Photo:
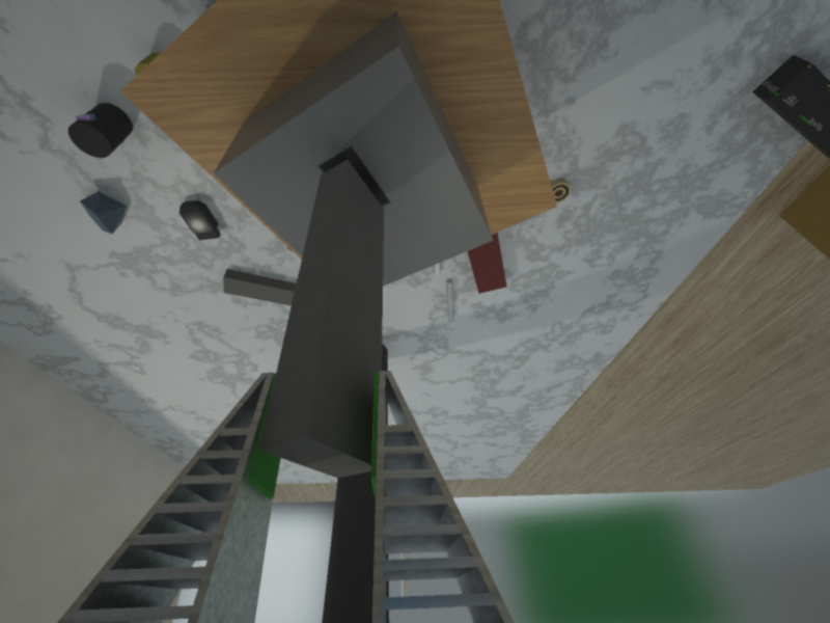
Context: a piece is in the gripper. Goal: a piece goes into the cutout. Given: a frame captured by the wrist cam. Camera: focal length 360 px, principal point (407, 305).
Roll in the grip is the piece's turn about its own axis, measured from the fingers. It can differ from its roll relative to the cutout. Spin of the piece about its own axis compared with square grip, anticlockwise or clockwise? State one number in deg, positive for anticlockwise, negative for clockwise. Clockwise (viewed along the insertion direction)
31

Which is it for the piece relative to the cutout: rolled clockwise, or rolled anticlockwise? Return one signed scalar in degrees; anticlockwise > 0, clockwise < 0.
0

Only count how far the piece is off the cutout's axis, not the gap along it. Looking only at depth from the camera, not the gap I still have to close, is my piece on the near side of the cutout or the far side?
It's on the near side.

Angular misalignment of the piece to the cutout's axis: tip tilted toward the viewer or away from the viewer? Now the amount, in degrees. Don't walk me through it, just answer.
0 degrees

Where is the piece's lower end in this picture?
(353, 193)

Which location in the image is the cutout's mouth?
(356, 185)

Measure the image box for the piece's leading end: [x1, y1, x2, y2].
[320, 159, 384, 222]

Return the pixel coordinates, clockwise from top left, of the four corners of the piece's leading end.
(320, 175), (347, 159), (384, 209), (359, 222)

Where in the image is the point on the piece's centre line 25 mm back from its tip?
(349, 228)

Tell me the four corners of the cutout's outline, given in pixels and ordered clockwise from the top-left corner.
(319, 166), (351, 147), (389, 202), (360, 217)

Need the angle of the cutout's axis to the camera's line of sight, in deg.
32 degrees

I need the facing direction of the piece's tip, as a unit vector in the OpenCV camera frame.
[-0.03, -0.77, 0.64]

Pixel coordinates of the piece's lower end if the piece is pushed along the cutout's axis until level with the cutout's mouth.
(354, 183)

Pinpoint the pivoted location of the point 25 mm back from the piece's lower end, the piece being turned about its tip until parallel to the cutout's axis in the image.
(349, 227)
